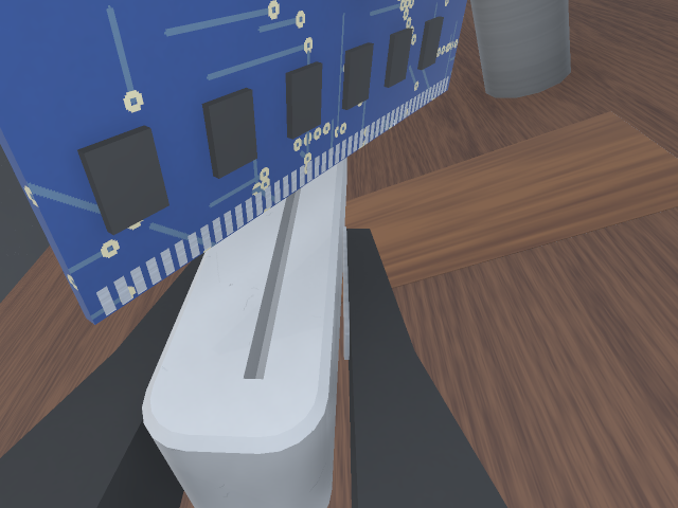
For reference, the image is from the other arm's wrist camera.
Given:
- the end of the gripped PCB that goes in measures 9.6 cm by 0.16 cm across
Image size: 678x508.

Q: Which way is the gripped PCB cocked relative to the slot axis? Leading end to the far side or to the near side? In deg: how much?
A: 0°
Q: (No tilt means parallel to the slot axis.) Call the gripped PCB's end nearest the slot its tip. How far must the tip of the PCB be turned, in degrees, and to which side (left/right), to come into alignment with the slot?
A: 3 degrees, right
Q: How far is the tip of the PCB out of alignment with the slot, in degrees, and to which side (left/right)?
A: 3 degrees, left
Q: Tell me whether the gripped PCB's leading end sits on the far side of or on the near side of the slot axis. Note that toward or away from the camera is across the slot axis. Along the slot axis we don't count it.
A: near side
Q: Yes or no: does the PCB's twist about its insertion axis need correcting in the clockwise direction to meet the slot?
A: No
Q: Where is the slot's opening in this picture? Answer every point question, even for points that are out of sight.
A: (297, 177)
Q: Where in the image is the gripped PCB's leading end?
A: (339, 159)
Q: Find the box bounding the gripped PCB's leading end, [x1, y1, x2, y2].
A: [107, 91, 443, 312]
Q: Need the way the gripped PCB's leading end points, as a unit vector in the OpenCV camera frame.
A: [-0.05, 0.76, 0.65]
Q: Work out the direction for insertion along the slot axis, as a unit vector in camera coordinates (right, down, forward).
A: [0.01, 0.76, 0.65]
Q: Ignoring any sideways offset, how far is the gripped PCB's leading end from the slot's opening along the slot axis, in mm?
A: 8.6 mm
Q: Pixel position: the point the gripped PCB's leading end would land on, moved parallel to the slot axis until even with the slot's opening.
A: (339, 199)
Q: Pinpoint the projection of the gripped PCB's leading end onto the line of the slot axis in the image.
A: (294, 138)
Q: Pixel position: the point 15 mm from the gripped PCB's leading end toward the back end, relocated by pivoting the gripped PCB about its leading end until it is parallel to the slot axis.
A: (338, 74)
